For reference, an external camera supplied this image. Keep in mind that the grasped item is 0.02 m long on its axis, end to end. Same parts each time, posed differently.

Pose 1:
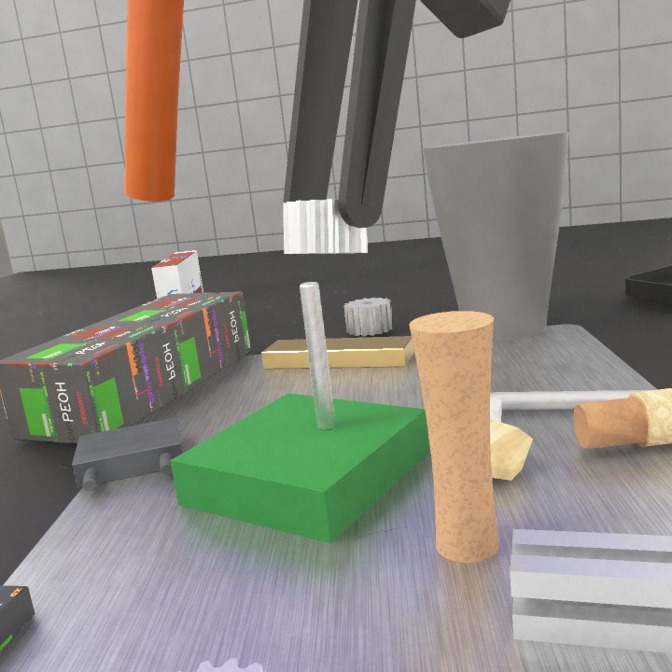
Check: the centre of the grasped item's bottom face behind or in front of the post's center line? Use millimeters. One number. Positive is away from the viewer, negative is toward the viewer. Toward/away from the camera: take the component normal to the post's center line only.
12.8

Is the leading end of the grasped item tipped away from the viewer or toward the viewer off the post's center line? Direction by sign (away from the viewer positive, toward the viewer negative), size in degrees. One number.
-9

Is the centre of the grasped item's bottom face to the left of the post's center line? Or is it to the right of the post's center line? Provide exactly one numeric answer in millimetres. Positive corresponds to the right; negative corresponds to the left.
8.0
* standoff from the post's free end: 8.8 mm

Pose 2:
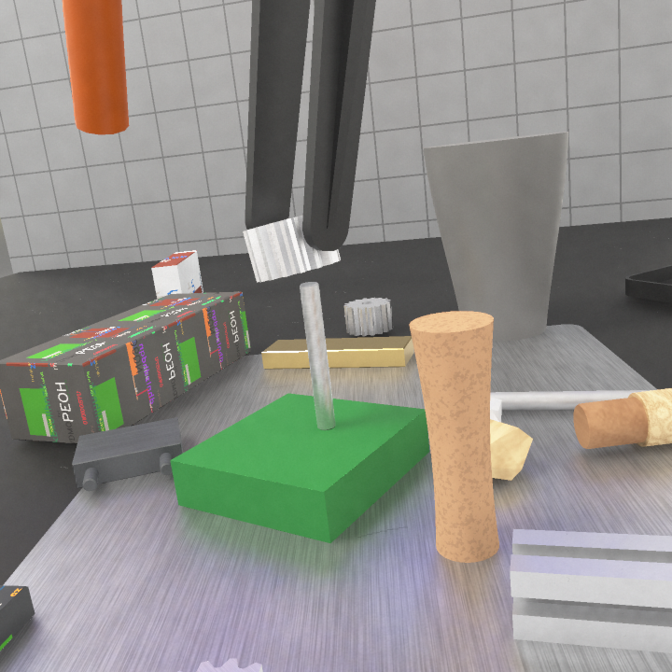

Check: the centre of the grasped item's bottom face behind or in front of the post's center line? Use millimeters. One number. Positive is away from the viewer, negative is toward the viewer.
1.4

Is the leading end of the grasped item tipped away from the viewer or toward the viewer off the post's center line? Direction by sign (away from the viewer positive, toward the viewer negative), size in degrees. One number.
-6

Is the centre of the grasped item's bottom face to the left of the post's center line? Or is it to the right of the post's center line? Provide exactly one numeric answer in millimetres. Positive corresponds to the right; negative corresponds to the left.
-3.2
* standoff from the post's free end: 5.0 mm

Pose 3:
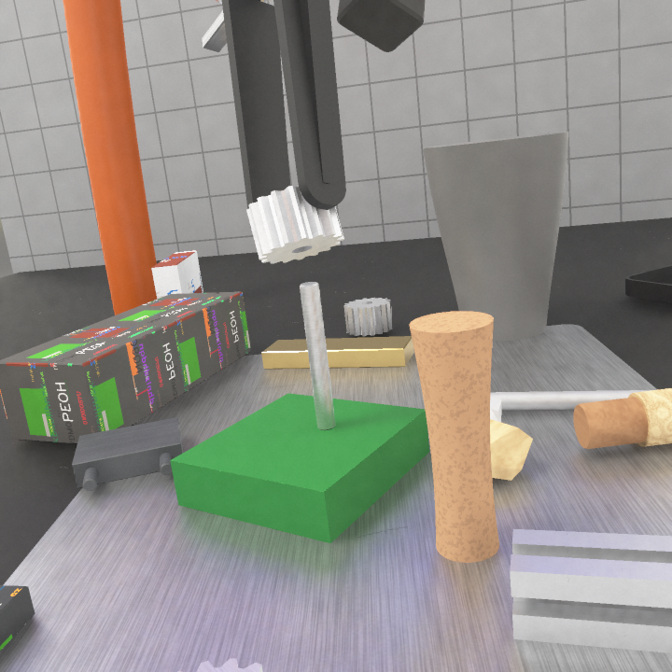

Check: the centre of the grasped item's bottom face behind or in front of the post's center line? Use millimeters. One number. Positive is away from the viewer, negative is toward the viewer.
1.2

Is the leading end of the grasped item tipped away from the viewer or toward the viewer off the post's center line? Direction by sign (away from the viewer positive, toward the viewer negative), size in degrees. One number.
-21

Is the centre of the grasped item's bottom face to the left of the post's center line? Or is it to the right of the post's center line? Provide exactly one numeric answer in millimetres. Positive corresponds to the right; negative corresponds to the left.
-1.0
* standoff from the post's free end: 13.0 mm

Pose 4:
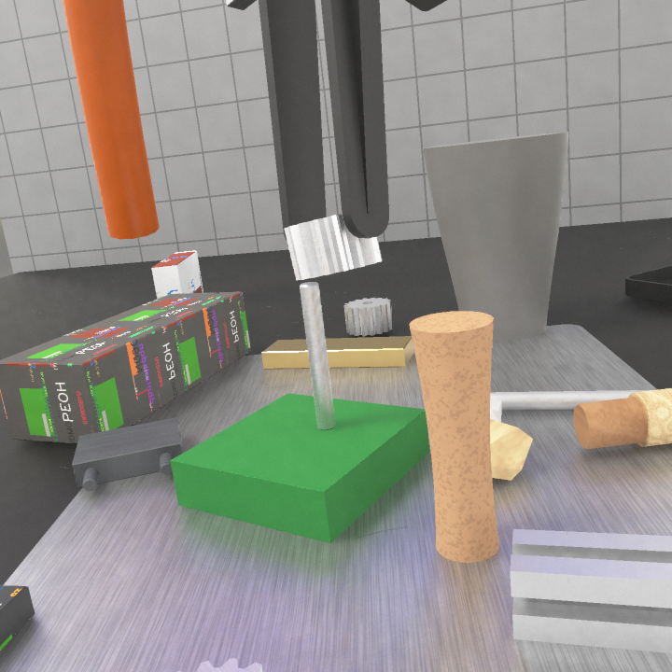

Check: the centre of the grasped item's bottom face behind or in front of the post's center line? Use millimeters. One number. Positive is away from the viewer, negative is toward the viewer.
-4.8

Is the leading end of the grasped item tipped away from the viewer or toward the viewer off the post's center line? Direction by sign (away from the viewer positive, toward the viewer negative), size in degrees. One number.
-7

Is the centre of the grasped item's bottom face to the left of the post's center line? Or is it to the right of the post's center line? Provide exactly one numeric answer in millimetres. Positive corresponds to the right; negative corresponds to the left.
12.0
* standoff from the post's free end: 4.4 mm

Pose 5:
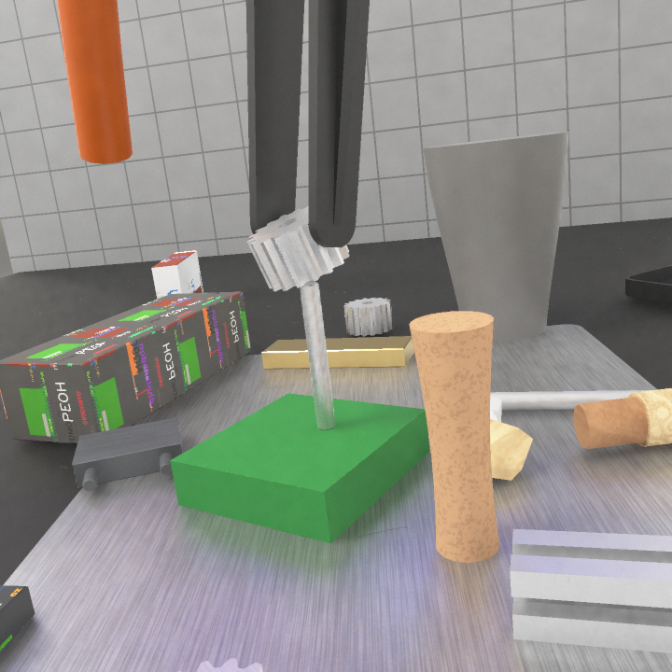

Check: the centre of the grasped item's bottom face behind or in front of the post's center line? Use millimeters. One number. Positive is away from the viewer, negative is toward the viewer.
-1.2

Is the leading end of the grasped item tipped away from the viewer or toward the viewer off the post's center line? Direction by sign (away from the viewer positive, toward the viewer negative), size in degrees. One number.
7

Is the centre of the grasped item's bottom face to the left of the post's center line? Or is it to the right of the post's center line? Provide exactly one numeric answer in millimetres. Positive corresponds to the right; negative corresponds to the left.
0.8
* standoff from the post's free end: 5.4 mm

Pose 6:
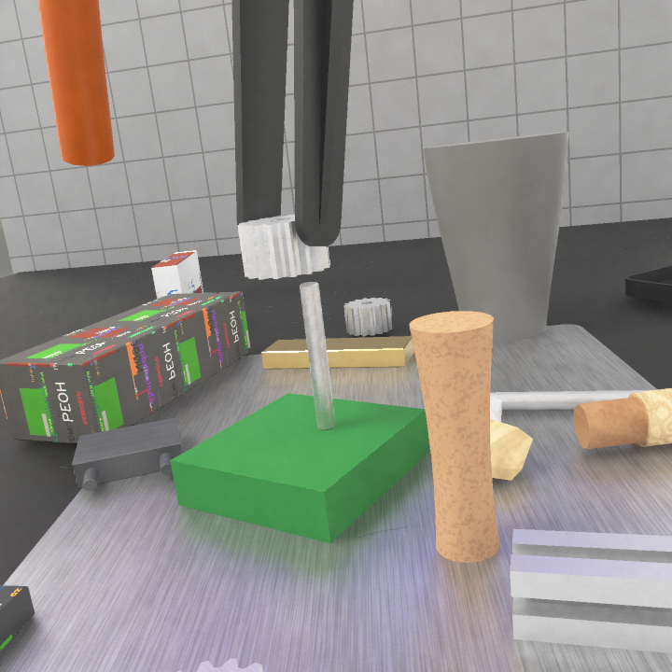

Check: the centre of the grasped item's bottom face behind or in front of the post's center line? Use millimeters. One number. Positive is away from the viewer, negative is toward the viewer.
4.1

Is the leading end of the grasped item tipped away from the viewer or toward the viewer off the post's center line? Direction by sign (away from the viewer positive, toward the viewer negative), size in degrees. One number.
0

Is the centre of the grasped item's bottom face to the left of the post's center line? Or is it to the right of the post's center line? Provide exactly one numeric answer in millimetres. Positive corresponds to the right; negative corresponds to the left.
-7.3
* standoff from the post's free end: 5.2 mm

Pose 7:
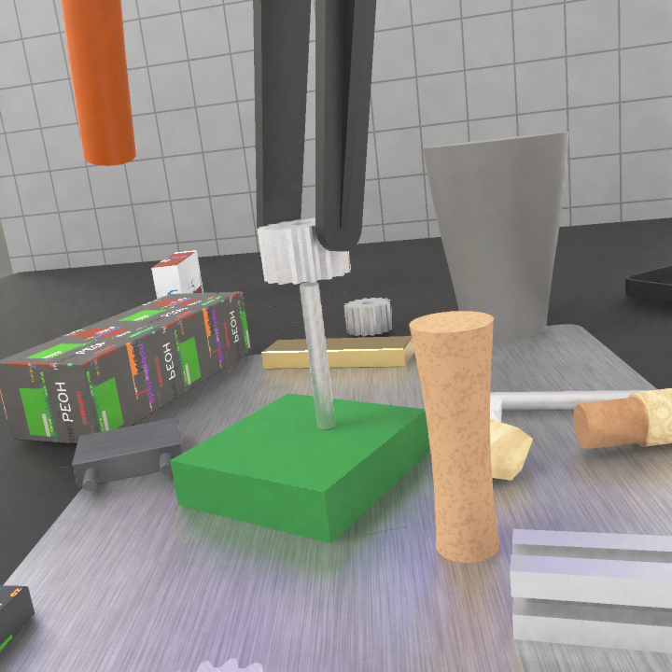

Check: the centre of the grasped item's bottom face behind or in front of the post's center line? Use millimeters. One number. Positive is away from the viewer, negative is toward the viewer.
0.0

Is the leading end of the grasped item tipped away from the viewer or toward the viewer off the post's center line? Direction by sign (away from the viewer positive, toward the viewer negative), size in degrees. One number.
0

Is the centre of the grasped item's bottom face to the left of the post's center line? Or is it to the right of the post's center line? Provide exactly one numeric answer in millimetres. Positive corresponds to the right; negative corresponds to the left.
0.0
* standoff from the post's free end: 3.2 mm

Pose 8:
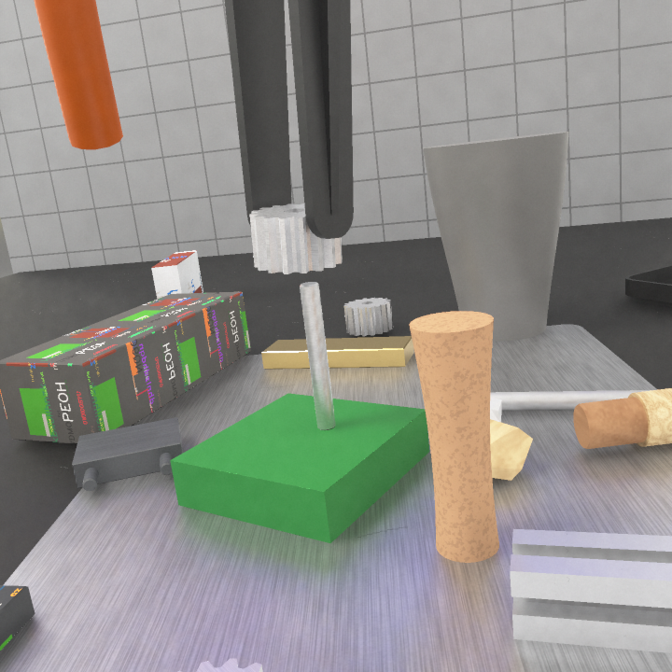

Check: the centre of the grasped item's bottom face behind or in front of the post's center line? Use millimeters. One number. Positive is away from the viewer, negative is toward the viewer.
-2.2

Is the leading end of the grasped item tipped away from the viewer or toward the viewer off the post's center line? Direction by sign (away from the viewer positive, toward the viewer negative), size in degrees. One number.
5

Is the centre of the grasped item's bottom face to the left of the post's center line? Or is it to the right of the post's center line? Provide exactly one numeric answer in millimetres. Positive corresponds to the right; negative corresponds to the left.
-2.8
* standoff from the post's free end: 8.6 mm
